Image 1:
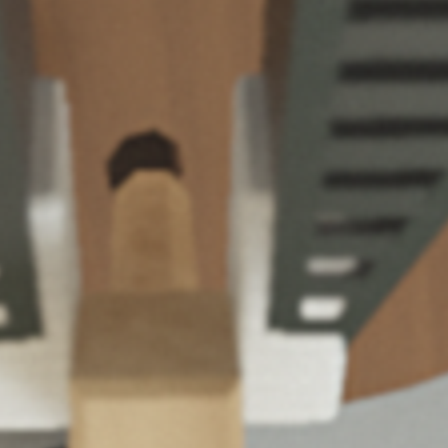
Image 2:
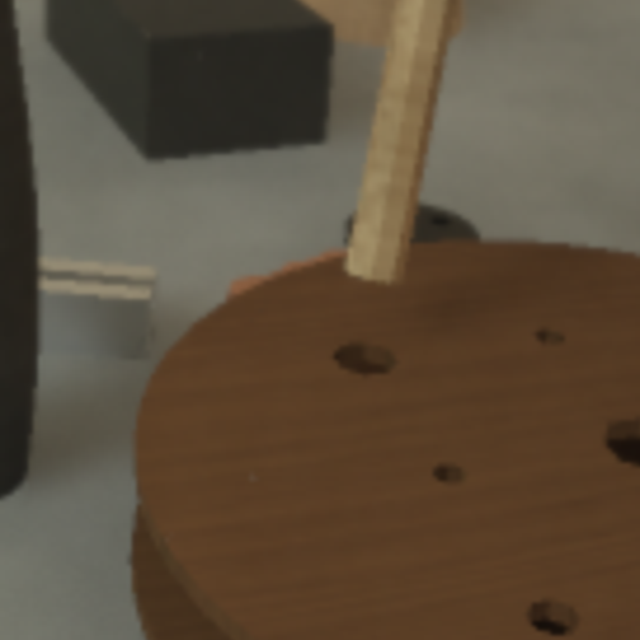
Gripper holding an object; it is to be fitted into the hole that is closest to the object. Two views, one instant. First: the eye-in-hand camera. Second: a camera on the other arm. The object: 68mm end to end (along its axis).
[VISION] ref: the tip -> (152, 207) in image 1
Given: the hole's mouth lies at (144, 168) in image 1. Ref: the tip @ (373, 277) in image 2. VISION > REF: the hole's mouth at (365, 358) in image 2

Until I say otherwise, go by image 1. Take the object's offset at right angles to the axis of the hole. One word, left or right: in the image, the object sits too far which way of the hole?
left
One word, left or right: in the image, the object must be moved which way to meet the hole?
right
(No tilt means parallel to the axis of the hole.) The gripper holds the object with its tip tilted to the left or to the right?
The tip is tilted to the right.
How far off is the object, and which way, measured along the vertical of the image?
1 mm toward the top
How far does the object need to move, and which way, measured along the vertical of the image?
1 mm toward the bottom
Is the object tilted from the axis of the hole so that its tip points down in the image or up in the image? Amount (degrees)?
11 degrees down
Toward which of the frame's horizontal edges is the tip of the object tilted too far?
Toward the bottom edge
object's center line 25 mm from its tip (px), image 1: (153, 277)
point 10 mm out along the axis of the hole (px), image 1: (173, 205)
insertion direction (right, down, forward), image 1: [-0.34, -0.49, 0.81]
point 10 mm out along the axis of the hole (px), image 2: (372, 295)
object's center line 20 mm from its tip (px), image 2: (401, 134)
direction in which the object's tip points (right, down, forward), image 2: [-0.17, 0.96, 0.20]
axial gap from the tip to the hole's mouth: 11 mm
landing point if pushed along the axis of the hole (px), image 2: (365, 348)
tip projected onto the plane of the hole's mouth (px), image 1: (120, 165)
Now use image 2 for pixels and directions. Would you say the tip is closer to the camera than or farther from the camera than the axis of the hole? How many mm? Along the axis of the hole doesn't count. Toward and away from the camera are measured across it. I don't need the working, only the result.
3 mm farther
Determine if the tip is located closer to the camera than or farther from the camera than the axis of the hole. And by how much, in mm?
3 mm farther
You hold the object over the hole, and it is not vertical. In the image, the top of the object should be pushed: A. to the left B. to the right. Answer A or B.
A
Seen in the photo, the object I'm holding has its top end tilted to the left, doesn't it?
No
